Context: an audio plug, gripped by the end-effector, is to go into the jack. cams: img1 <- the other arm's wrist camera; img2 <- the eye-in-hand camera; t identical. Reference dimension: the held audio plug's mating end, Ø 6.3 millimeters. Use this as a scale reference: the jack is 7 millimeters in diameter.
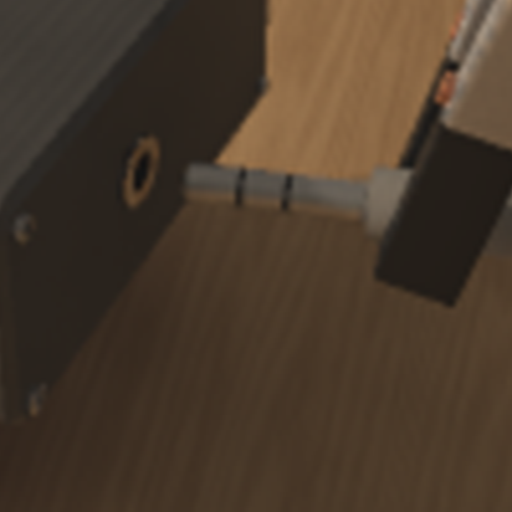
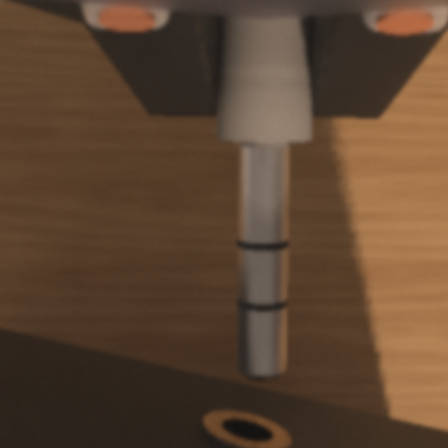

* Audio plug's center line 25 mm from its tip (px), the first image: [339, 199]
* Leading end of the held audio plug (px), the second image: [261, 375]
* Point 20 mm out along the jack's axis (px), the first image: [255, 204]
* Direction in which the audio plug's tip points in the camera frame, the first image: [-0.98, -0.10, 0.14]
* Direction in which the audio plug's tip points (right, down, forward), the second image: [-0.01, 1.00, 0.09]
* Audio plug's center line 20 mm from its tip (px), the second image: [263, 218]
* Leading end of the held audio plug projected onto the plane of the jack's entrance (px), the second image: [247, 432]
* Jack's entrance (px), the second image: [247, 430]

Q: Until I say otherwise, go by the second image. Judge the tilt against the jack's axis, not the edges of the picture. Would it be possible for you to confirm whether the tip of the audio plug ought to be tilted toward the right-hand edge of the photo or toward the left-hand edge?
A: It ought to be tilted toward the left-hand edge.
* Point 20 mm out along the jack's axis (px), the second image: [283, 280]
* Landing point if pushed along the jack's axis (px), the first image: [141, 168]
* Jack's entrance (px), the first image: [141, 171]
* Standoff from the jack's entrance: 7.6 mm
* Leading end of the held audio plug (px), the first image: [184, 180]

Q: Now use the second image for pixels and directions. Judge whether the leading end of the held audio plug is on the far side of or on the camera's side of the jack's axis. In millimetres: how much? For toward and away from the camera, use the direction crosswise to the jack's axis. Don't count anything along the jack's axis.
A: 0.7 mm to the camera's side

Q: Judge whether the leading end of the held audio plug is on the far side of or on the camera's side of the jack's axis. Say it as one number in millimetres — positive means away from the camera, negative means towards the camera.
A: -0.7

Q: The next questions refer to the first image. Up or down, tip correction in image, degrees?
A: Up 9°

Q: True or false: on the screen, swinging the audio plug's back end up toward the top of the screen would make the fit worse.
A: True
